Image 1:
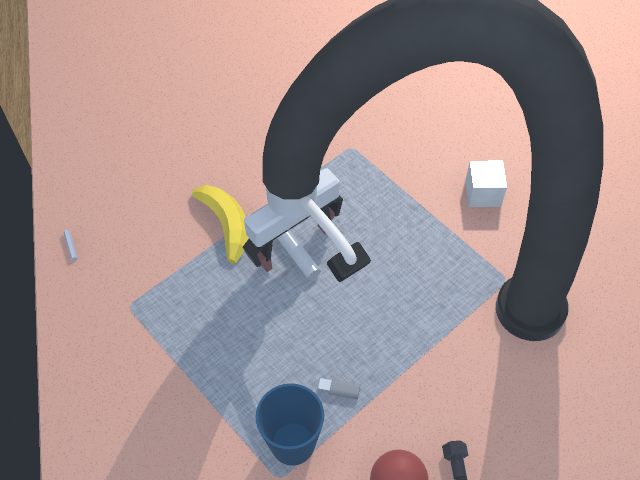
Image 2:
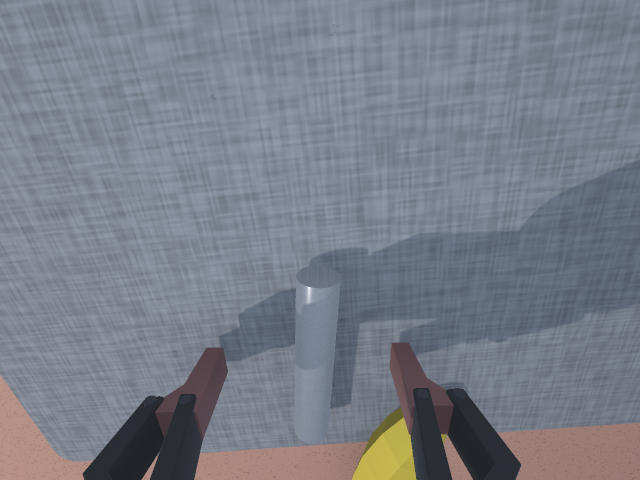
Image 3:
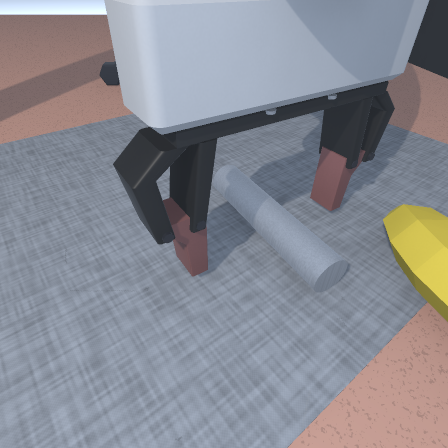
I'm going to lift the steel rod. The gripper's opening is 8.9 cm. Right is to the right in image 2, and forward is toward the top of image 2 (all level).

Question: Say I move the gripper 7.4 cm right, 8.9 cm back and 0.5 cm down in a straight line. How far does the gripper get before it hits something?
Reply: About 2.8 cm
